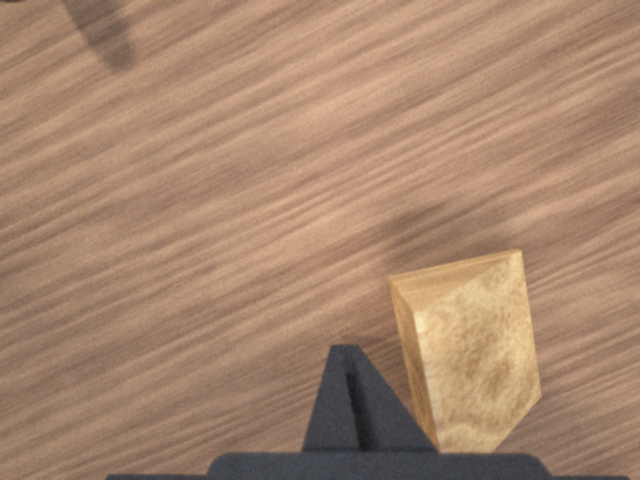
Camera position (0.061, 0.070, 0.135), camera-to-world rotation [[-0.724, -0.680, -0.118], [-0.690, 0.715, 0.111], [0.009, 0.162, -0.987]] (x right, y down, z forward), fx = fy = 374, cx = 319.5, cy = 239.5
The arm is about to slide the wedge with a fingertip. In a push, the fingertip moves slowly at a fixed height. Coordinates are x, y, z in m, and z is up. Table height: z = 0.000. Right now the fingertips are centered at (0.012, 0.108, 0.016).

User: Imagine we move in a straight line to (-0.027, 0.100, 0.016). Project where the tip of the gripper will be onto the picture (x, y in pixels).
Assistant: (439, 418)

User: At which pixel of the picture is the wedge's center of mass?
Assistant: (459, 355)

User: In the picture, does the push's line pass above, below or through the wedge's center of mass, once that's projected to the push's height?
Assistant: Below it

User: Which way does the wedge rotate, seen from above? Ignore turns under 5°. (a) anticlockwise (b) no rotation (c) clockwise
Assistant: a

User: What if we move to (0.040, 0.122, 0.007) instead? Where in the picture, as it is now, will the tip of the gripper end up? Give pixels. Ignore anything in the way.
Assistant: (258, 325)
